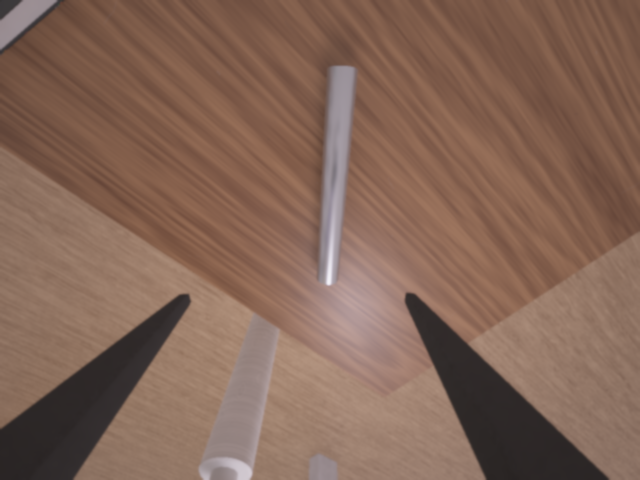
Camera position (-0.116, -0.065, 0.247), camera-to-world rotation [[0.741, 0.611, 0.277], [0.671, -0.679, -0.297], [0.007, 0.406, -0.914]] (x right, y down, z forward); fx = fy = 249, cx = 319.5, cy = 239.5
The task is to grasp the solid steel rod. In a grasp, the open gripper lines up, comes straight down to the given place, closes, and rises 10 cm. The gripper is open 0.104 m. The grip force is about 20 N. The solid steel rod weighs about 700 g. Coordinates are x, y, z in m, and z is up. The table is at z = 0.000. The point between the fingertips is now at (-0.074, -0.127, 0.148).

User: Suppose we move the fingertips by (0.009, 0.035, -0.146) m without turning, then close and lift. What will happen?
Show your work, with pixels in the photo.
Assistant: Open fingertips: (285, 189) and (391, 189)
Their height above the table: 0.002 m
Way in: clear.
The fingers overlap it by 0.022 m from their tips.
Width at the pads: 0.024 m
Once gripped, the pads press on it head-on.
Weight: about 700 g
Center of mass: (333, 191), 0.001 m horizontally from the middle of where it's gripped
The pads can hold that.
Answer: It's held firmly, and lifts cleanly.

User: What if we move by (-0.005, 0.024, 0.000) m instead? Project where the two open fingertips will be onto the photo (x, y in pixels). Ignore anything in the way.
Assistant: (207, 258) and (438, 258)

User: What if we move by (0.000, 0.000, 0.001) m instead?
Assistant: (189, 298) and (405, 297)
